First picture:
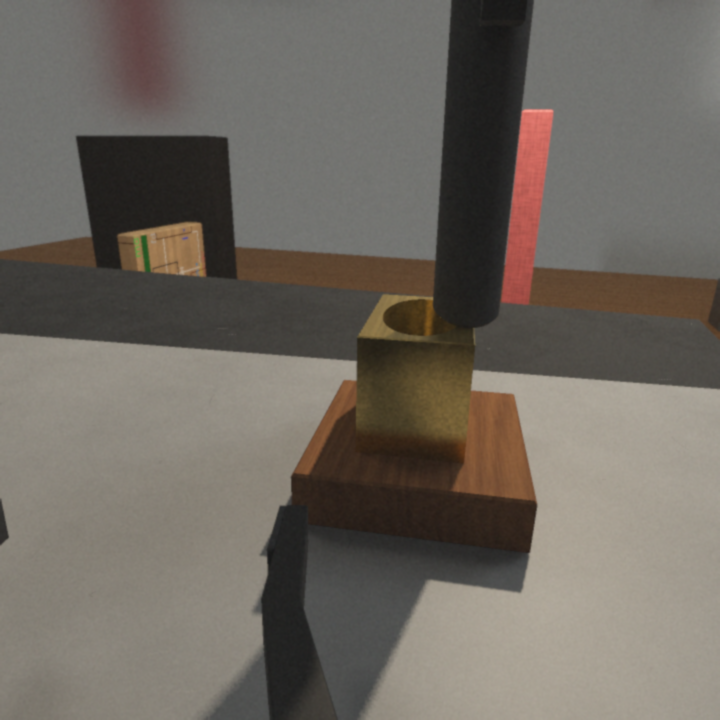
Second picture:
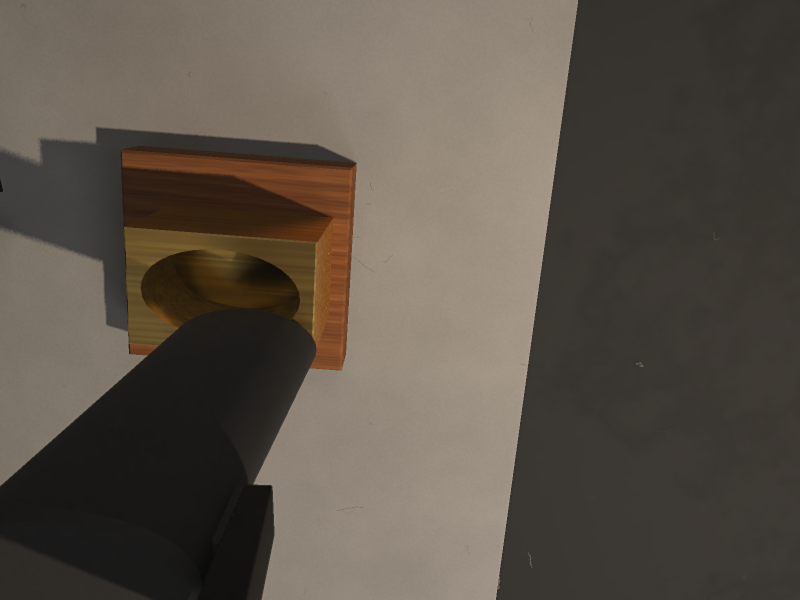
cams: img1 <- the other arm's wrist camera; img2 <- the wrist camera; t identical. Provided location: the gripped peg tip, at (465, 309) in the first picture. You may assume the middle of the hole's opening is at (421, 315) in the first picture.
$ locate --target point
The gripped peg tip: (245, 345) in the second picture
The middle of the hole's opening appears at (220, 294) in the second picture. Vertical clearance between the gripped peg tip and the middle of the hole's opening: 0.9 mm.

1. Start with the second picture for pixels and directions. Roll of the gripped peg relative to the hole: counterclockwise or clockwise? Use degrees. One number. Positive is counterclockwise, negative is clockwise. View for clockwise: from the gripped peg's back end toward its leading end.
3

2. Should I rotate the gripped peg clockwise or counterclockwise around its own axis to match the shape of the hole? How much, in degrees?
Clockwise, 3 degrees

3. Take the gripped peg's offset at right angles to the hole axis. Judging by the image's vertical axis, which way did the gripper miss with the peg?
Down

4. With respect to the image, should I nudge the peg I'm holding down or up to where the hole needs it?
up

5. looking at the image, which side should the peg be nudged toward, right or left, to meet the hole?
left
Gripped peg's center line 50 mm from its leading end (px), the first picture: (479, 147)
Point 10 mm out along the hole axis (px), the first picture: (423, 285)
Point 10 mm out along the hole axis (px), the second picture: (209, 305)
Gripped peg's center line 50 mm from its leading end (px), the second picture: (179, 429)
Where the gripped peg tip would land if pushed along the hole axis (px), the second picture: (246, 343)
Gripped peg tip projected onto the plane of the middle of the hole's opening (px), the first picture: (464, 312)
